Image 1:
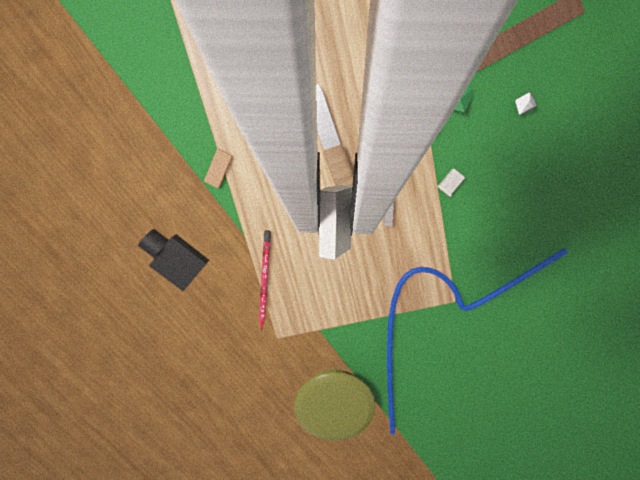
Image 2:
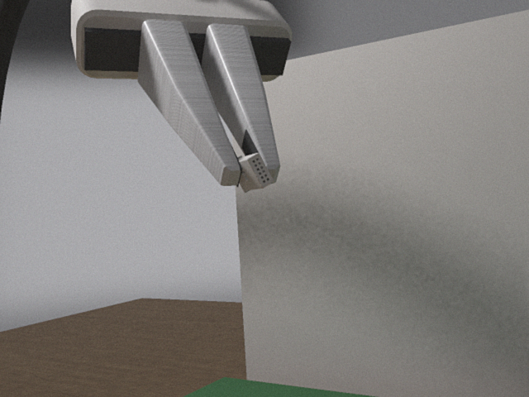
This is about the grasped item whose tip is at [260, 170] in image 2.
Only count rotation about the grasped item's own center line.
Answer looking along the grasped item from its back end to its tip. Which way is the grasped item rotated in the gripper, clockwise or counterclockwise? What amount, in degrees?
Clockwise, 26°

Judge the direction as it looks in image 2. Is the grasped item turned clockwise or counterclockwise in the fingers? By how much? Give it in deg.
Counterclockwise, 26°

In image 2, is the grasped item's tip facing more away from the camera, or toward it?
Toward
